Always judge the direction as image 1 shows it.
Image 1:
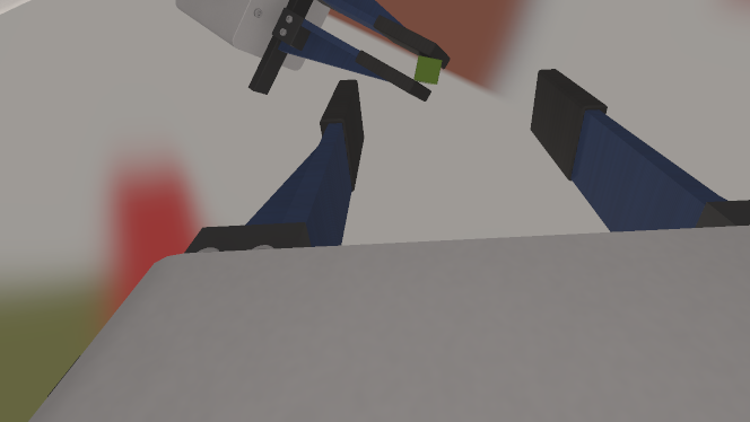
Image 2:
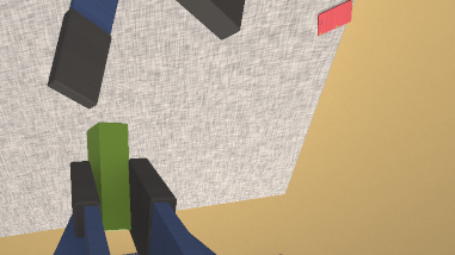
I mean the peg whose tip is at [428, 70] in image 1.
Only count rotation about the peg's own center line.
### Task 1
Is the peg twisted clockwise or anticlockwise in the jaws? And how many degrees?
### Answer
Anticlockwise, 19°
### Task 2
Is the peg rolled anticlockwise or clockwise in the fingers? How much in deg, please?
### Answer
Anticlockwise, 19°
